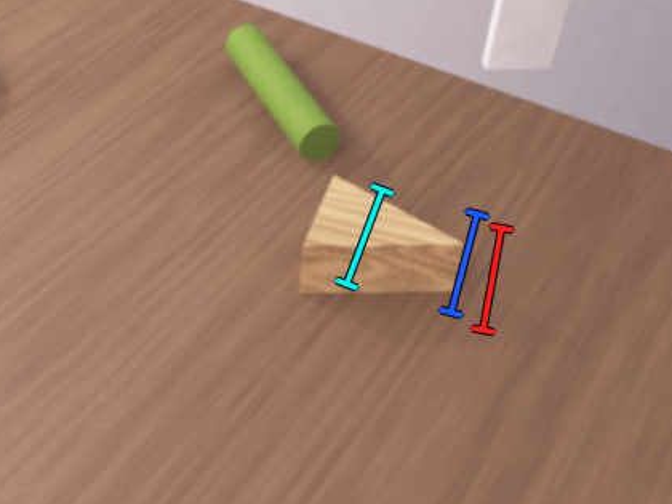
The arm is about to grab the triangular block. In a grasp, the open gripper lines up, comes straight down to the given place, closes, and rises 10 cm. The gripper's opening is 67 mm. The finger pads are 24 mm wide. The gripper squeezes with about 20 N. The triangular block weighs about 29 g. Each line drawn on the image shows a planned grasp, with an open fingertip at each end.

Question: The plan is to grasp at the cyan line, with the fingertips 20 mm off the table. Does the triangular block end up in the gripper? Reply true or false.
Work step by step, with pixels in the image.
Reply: Open fingertips: [346, 284] and [382, 189]
Way in: clear.
The fingers overlap it by 8 mm from their tips.
Width at the pads: 43 mm
Once gripped, the pads press on it about 20° from head-on.
Weight: about 29 g
Center of mass: [362, 244], 0 mm horizontally from the middle of where it's gripped
The pads can hold that.
Answer: true
